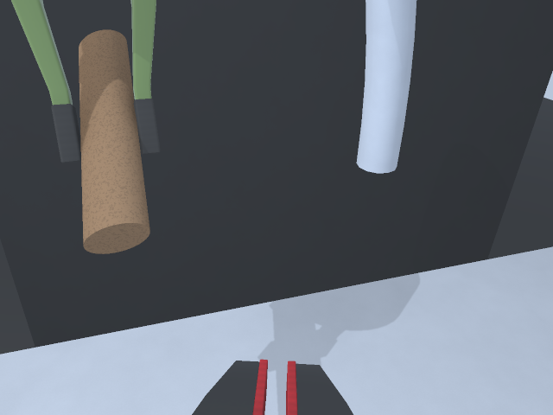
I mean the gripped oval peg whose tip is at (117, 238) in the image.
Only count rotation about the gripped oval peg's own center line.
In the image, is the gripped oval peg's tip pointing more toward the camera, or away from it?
Toward
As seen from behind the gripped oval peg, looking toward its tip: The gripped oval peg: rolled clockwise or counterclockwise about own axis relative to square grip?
Clockwise
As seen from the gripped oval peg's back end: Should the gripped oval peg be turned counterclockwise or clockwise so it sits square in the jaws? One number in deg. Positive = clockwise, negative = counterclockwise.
-28
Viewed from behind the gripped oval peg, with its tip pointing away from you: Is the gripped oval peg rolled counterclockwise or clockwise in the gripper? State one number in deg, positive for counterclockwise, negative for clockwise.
-28
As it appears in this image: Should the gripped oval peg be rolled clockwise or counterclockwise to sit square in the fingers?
Clockwise
